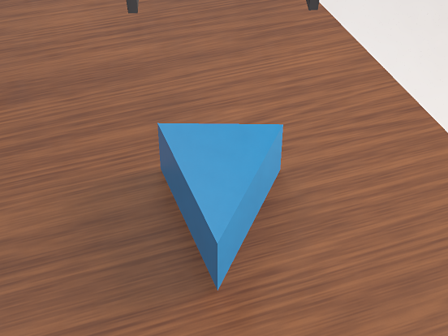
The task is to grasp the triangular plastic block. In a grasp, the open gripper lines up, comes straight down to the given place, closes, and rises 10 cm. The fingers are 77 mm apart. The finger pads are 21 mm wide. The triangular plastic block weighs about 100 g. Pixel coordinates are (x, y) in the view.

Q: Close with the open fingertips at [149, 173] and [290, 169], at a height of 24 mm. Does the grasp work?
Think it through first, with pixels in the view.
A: Way in: clear.
The fingers overlap it by 9 mm from their tips.
Width at the pads: 55 mm
Once gripped, the pads press on it about 20° from head-on.
Weight: about 100 g
Center of mass: [219, 182], 1 mm horizontally from the middle of where it's gripped
The pads can hold that.
Answer: Yes.
